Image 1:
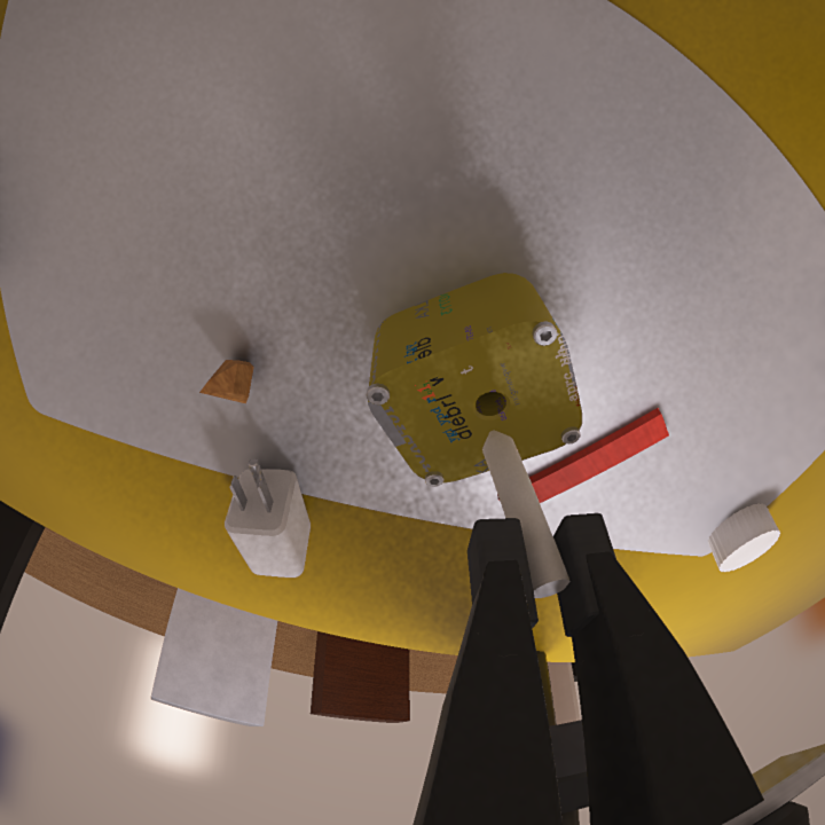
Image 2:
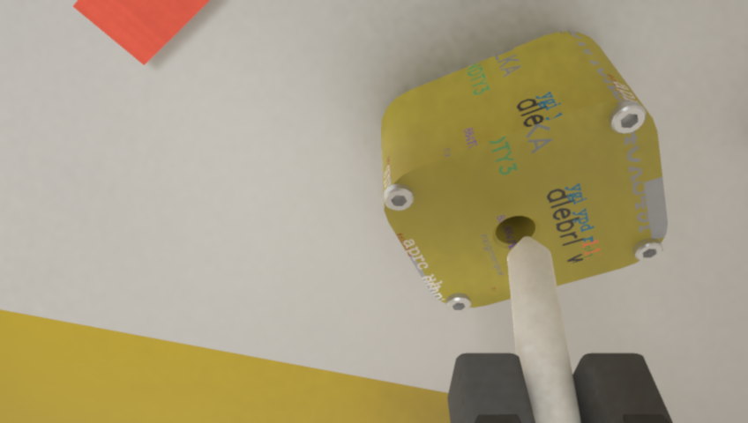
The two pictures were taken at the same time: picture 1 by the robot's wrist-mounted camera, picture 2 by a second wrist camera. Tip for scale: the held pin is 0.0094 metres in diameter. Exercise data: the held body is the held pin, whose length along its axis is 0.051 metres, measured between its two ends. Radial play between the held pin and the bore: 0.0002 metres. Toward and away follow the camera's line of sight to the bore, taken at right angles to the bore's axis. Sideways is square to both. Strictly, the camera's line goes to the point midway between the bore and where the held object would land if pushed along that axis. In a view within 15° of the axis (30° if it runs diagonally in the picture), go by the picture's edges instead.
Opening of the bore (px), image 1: (491, 406)
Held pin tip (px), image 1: (492, 433)
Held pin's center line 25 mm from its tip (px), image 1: (518, 500)
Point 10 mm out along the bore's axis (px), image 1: (496, 429)
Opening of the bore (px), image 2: (516, 232)
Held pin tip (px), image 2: (526, 240)
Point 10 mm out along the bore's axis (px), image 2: (525, 263)
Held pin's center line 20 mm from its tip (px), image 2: (536, 310)
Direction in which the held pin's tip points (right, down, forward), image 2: [0.12, -0.67, 0.74]
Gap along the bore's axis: 7.0 mm
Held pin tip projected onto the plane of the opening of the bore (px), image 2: (520, 219)
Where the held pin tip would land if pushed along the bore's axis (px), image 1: (489, 417)
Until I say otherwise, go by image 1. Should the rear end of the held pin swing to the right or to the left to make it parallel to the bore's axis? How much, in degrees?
7.1° left
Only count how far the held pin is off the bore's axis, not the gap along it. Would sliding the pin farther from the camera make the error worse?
Yes
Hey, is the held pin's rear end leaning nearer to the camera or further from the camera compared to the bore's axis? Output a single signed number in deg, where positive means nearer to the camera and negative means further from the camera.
-2.3
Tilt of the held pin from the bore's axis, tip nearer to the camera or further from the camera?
Nearer
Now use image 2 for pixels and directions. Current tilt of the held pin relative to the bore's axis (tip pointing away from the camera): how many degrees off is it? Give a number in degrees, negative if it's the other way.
3.0
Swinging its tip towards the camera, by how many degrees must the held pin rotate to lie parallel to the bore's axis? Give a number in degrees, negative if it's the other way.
3.0
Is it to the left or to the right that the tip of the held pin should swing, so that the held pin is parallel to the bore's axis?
Left
